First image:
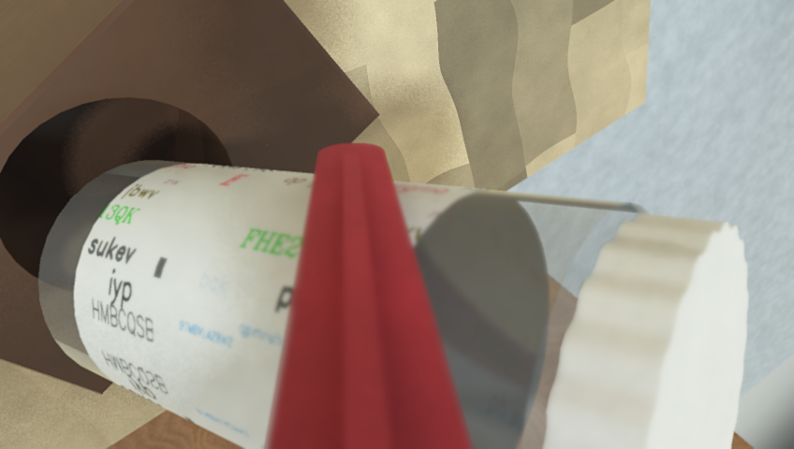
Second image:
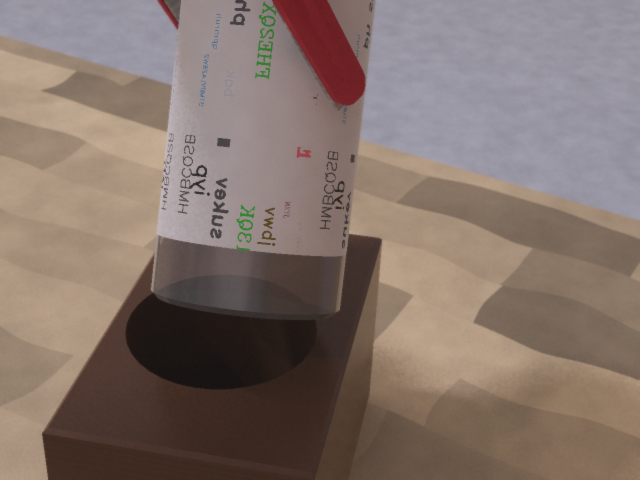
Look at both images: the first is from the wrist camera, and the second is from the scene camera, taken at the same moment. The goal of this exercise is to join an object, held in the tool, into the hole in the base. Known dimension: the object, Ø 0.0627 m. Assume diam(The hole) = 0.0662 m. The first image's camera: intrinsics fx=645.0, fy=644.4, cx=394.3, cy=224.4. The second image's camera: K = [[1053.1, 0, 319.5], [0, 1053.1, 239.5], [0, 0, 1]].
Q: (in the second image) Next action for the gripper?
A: Tilt the object's tail end 6.5° left and 28.0° to the near side, pivoting on its leading end. Move the object 8 mm left and 10 mm to the far side. Then guide it straight in.
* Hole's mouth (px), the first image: (125, 203)
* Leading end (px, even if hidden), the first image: (149, 268)
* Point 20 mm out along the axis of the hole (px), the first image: (142, 240)
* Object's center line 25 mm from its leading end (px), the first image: (202, 283)
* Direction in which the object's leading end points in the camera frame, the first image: [-0.78, -0.11, 0.61]
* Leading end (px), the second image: (245, 304)
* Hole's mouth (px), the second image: (221, 327)
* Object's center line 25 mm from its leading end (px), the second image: (253, 229)
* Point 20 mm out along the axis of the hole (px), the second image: (221, 279)
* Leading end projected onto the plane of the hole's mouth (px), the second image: (245, 344)
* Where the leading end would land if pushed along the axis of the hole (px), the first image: (135, 237)
